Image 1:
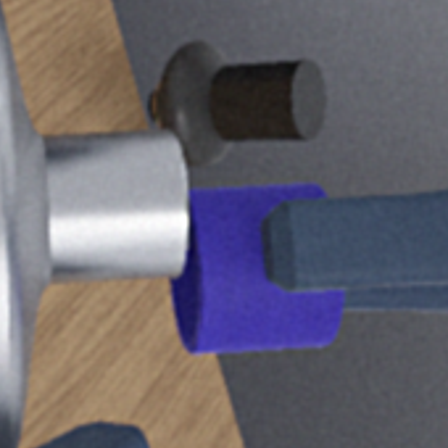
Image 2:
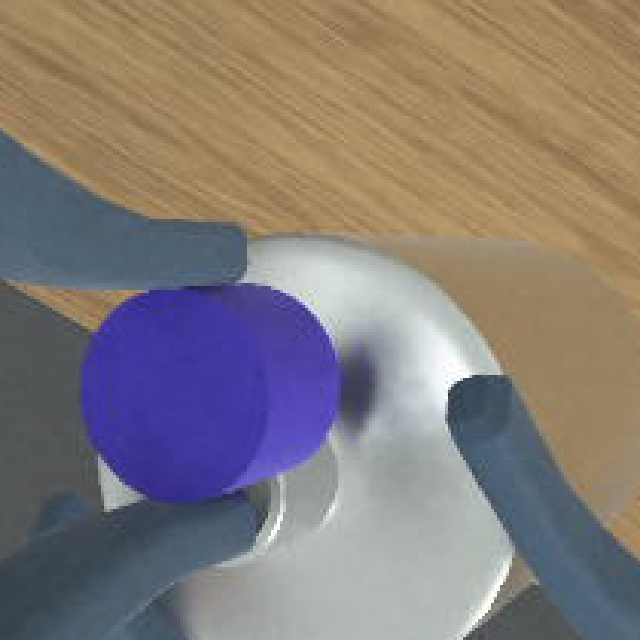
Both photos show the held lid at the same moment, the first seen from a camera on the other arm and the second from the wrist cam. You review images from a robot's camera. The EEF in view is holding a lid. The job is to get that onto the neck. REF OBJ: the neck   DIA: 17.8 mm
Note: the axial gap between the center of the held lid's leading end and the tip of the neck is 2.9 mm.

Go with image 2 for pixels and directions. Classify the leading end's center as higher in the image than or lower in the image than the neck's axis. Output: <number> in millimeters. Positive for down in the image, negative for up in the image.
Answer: -10.8

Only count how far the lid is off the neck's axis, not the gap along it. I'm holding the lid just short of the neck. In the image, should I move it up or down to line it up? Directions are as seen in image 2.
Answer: down

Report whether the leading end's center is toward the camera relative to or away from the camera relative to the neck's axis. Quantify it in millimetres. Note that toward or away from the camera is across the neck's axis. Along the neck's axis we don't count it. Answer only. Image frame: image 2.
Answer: toward, 9.6 mm

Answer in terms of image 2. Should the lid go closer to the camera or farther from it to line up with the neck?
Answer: Farther
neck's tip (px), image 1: (173, 202)
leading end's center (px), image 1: (183, 271)
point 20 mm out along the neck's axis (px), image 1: (336, 193)
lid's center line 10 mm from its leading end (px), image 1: (258, 267)
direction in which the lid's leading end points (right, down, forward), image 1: [-0.99, 0.05, -0.09]
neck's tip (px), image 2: (213, 490)
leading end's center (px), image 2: (250, 381)
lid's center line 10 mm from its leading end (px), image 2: (207, 389)
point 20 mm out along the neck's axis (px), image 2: (121, 520)
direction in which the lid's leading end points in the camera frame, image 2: [0.52, -0.07, 0.85]
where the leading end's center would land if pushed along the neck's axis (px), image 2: (261, 378)
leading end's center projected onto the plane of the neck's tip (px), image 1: (160, 273)

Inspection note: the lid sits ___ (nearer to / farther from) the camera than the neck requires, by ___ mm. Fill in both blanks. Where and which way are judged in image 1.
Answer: Farther from, 11.6 mm
